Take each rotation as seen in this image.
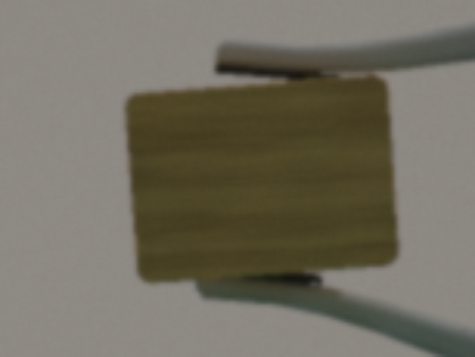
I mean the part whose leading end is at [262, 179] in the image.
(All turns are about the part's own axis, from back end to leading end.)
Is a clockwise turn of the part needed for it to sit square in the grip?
yes

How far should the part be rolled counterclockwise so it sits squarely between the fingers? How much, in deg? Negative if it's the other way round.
-9
